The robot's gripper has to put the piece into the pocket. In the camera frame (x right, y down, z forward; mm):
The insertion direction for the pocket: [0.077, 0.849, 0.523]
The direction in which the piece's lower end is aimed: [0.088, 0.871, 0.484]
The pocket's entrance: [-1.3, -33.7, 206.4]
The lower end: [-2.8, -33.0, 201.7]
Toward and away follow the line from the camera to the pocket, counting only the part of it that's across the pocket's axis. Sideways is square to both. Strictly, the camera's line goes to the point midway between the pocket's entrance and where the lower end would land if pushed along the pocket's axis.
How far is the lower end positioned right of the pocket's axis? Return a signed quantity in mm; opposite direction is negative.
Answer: -1.5
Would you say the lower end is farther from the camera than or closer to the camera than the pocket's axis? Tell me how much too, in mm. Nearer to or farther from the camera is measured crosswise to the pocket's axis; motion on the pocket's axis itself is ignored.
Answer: Closer, 4.3 mm
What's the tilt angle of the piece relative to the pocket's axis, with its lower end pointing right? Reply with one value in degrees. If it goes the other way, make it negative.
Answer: 1
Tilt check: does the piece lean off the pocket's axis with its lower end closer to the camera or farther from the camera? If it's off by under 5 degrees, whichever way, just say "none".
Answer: none
